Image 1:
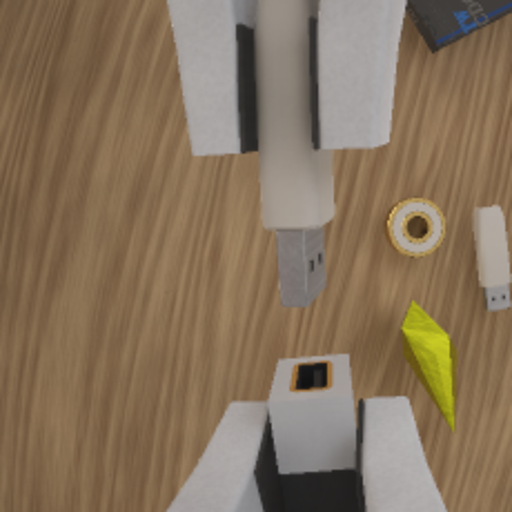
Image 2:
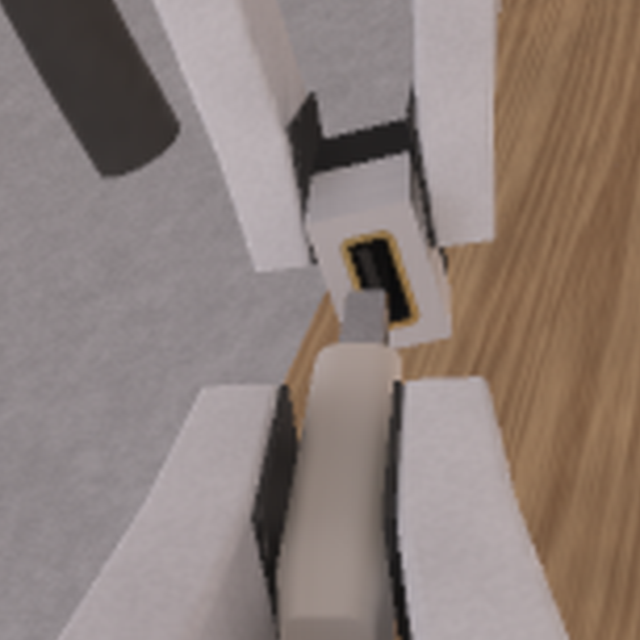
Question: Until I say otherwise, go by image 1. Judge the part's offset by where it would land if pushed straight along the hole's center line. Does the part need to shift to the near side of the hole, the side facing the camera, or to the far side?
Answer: far
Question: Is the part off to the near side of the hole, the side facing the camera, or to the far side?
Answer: near
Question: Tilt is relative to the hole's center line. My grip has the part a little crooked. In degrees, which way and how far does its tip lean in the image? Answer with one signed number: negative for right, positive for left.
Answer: 2°
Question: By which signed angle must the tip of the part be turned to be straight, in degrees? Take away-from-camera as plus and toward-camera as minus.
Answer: -3°
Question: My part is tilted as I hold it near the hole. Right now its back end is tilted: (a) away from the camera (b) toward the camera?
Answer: b
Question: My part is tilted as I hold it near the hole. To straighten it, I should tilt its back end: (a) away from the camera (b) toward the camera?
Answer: a
